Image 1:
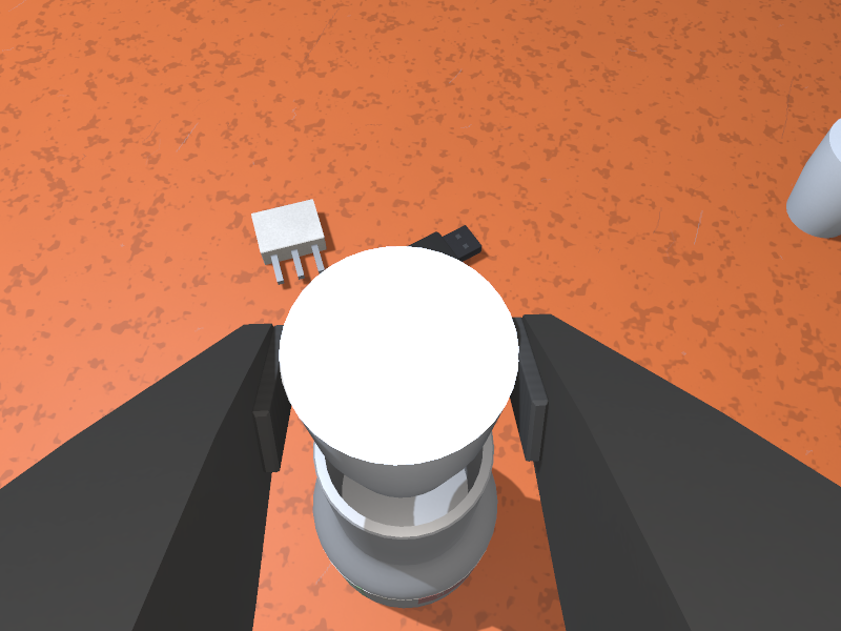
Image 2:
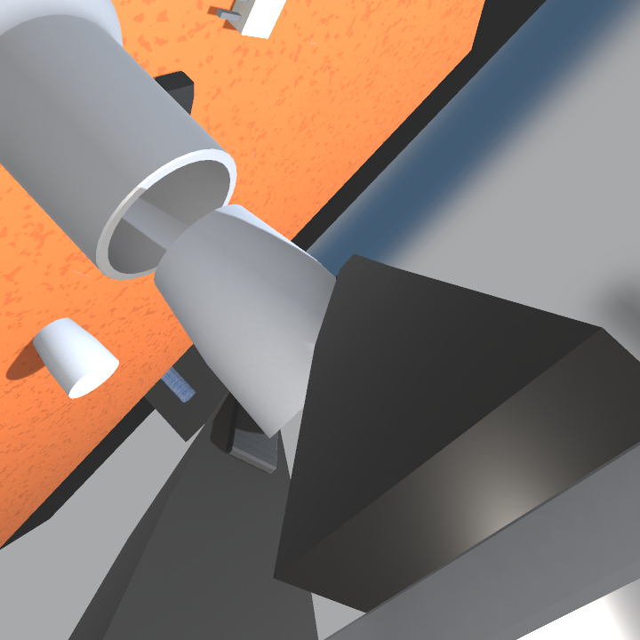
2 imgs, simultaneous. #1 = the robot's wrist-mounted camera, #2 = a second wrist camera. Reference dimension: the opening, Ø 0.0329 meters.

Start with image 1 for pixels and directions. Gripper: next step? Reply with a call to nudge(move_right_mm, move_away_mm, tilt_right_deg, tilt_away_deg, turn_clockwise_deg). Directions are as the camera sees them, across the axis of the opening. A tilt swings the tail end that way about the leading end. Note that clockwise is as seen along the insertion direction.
nudge(0.3, 0.1, 0, 0, 0)
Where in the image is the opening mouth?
[403, 444]
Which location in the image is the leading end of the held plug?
[402, 431]
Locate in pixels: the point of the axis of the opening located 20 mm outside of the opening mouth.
[402, 412]
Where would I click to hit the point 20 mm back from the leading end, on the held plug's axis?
[400, 395]
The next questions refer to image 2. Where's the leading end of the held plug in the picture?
[202, 248]
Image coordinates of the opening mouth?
[173, 220]
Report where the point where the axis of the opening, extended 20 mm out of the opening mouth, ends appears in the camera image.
[235, 284]
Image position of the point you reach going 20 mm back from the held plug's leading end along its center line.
[265, 314]
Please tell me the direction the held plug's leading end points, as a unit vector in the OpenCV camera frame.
[-0.70, -0.71, 0.09]
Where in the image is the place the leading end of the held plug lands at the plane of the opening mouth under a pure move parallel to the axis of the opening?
[173, 219]
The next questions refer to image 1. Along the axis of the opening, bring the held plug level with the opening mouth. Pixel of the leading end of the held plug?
[402, 445]
